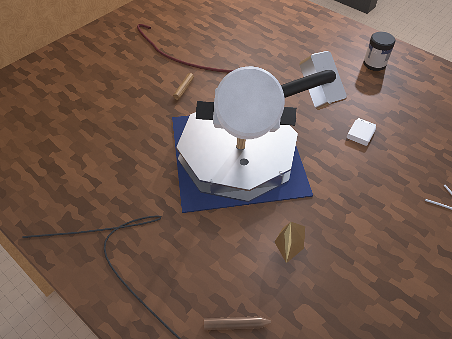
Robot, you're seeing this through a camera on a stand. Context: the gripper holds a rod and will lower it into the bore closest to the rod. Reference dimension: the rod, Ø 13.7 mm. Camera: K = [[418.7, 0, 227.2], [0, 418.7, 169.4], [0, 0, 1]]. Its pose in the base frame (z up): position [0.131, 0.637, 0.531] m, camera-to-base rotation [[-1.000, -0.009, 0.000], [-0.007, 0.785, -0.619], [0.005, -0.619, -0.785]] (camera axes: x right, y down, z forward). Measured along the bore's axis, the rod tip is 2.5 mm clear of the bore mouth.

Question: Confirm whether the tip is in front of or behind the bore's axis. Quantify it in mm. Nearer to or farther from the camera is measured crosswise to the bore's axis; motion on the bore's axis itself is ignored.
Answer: In front, 0.8 mm

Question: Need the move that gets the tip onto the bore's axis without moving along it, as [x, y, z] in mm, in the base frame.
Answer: [0.0, -0.8, 0.0]

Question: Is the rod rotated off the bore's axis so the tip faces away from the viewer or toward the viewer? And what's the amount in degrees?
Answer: Hard to tell from this view: probably between 6° toward and 24° away. A closer look or another angle would help.

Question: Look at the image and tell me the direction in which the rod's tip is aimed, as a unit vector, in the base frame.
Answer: [0.03, 0.00, -1.00]
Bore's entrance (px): (240, 147)
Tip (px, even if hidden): (240, 146)
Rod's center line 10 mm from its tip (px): (241, 142)
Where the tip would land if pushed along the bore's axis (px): (240, 147)
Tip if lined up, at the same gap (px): (240, 146)
